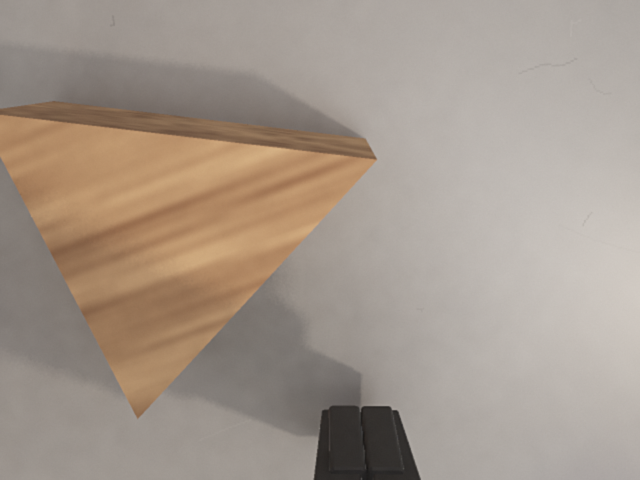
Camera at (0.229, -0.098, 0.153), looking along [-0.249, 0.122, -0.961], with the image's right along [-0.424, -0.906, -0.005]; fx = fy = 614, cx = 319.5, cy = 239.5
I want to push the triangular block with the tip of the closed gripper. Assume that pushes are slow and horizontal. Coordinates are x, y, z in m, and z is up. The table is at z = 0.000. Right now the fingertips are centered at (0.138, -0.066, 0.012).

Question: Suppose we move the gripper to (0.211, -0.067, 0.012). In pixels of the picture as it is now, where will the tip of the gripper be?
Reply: (235, 194)

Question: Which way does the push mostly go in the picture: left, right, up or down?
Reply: up

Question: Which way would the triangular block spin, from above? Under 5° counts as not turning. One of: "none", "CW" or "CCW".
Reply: CCW

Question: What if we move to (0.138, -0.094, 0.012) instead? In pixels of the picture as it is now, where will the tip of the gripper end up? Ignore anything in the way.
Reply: (457, 401)
